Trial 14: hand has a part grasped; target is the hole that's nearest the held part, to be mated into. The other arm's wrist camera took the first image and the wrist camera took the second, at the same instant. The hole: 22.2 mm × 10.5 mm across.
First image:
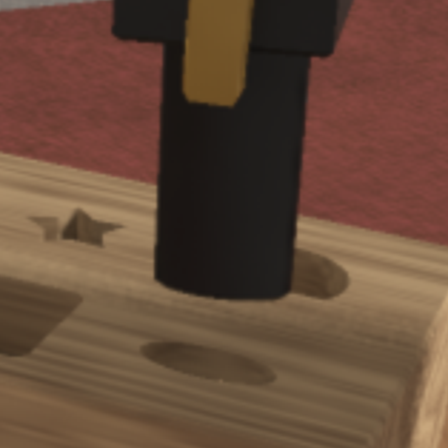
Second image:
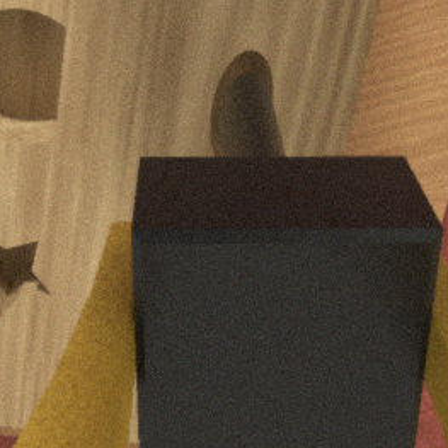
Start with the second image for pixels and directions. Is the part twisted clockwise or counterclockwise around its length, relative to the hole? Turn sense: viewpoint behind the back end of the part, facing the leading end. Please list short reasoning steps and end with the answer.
Across its leading end, its midline runs from [224, 132] to [268, 132]
Matched to the hole, that would run from [225, 129] to [268, 135]
So it's rolled about 9° counterclockwise
So: Counterclockwise

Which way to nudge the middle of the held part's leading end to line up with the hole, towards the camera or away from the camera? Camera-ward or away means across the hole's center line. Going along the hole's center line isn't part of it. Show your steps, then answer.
The second image: leading end at [246, 132], hole at [241, 111]
The first image: leading end at [221, 289], hole at [207, 362]
Let g be the gap along the axis, d the offset away from the second image's camera, and s the offset to the right in the second image
s ≈ 0.4 mm
In the second image it looks 3.3 mm out along the axis: 0.33 g + 0.95 d = 3.3
In the first image it looks 11.1 mm out along the axis: 0.89 g - 0.01 d - 0.45 s = 11.1
Solving: g = 12.7 mm, d = -0.9 mm
So: Away

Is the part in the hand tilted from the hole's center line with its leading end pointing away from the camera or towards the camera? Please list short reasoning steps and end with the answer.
If it were straight, the part would be seen about 20° from end-on
It's seen about 23° from end-on
Its back end leans 23 - 20 = 3° away from the camera, so its leading end points towards the camera
So: Towards

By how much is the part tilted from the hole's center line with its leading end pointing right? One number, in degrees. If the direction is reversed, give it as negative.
0
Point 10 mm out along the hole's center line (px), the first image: [214, 304]
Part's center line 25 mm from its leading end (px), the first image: [231, 130]
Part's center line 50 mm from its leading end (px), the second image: [274, 309]
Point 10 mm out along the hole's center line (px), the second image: [244, 131]
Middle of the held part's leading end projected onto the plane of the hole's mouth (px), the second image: [243, 107]
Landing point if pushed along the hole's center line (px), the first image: [213, 364]

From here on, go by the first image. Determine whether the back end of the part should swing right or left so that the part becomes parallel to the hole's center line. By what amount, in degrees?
Right, 3 degrees

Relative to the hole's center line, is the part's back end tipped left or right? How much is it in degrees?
Left, 3 degrees

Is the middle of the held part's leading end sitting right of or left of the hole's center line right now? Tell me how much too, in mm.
Right, 0.8 mm
